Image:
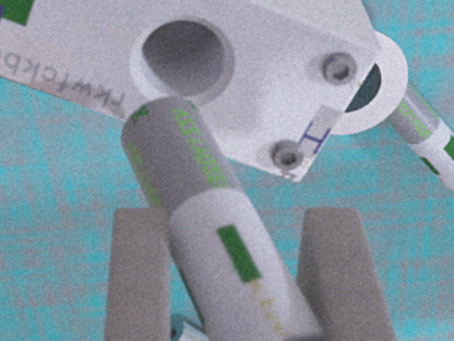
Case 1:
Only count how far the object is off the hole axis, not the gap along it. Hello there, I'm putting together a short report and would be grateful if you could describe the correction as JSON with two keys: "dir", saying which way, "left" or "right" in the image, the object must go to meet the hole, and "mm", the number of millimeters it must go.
{"dir": "right", "mm": 3.9}
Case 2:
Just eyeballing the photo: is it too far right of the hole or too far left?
It's too far left.
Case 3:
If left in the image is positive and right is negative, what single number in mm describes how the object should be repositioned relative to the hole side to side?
-3.9 mm
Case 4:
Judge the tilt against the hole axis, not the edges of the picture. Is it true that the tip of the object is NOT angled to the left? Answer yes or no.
no
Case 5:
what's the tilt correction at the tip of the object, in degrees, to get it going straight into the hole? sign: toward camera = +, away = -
-10°
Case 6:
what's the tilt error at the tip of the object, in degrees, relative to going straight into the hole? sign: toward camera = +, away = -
+10°
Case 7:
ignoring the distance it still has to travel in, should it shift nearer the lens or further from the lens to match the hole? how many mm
nearer the lens, 7.4 mm
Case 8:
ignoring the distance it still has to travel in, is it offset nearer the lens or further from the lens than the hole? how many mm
further from the lens, 7.4 mm
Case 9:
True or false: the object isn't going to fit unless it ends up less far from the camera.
True
